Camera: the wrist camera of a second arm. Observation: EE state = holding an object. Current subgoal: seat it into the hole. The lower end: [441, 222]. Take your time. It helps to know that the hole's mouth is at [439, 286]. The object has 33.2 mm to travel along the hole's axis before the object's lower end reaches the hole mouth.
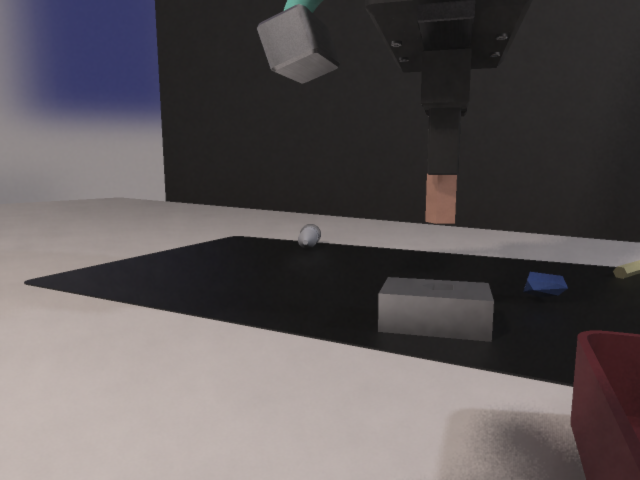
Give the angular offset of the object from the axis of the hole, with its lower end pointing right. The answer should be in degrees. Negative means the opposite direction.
0

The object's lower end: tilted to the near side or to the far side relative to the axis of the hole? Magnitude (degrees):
0 degrees

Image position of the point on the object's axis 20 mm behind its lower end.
[443, 181]

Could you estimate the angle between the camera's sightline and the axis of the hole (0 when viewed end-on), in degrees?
76 degrees

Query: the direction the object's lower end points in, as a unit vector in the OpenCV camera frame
[0.00, 0.99, 0.16]

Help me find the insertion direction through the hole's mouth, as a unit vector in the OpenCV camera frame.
[0.00, 0.99, 0.16]

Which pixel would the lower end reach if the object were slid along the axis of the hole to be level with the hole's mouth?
[439, 286]
